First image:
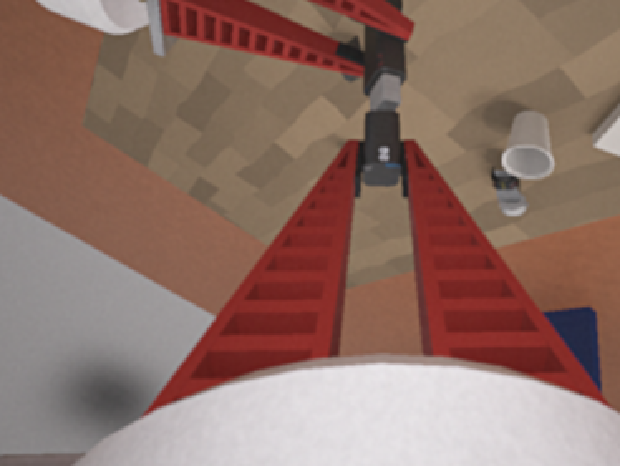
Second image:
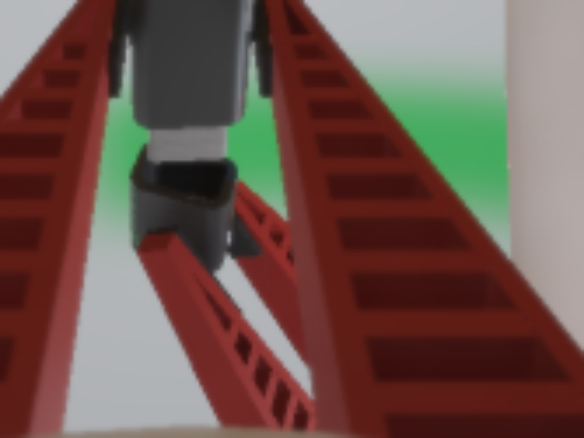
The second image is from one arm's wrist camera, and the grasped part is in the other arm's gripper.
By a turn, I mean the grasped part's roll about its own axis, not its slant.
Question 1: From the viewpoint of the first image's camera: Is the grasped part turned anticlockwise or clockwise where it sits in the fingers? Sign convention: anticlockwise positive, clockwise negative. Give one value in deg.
-1
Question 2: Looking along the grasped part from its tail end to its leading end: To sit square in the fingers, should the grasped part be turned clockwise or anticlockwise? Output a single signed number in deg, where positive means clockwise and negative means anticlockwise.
-1
